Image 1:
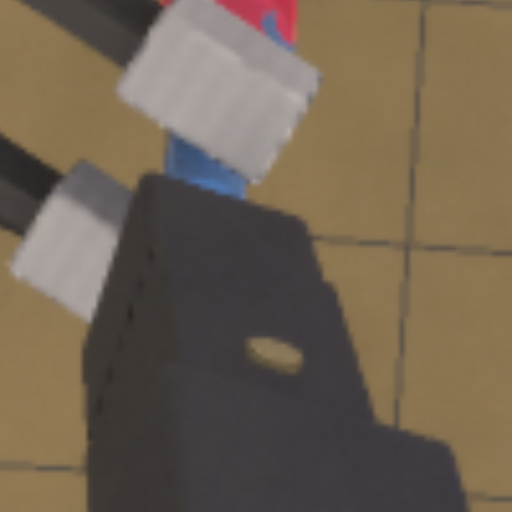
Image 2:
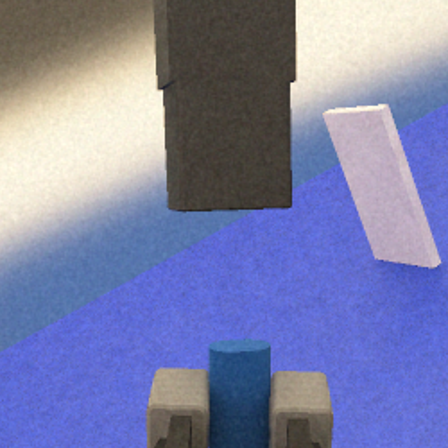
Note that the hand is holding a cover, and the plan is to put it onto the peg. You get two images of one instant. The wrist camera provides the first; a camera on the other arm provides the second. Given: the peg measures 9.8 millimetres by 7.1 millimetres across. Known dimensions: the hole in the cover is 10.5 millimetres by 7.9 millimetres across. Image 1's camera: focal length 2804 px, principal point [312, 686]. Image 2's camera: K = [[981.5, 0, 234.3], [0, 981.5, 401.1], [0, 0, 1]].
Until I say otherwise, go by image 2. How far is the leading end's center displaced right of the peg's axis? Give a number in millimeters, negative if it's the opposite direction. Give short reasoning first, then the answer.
Leading end at [228, 209], peg at [239, 345]
Gap along the axis ≈ 21.2 mm
Pushed straight on, it lands at [229, 345]
Its miss has a component of 10.6 px left
Scale that way ≈ 6.4 px/mm
Offset = 10.6 / 6.4 = 1.7 mm
Final answer: -1.7

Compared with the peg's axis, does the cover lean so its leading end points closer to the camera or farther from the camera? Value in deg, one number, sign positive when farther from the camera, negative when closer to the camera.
-6

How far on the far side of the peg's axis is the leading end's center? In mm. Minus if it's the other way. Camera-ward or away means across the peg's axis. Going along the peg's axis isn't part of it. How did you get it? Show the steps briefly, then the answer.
Image 2: leading end at [228, 209], peg at [239, 345]
Image 1: leading end at [193, 290], peg at [196, 233]
Let g be the gap along the axis, d the offset away from image 2's camera, and s the offset to the right in image 2
s ≈ -1.7 mm
In image 2 it looks 20.3 mm out along the axis: 0.96 g + 0.26 d = 20.3
In image 1 it looks 0.4 mm across the axis (right is positive): 0.92 d - 0.39 s = 0.4
Solving: g = 21.2 mm, d = -0.3 mm
Final answer: -0.3
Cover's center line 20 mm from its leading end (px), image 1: [210, 382]
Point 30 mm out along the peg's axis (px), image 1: [181, 345]
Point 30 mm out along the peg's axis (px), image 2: [239, 147]
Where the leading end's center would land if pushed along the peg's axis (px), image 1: [203, 215]
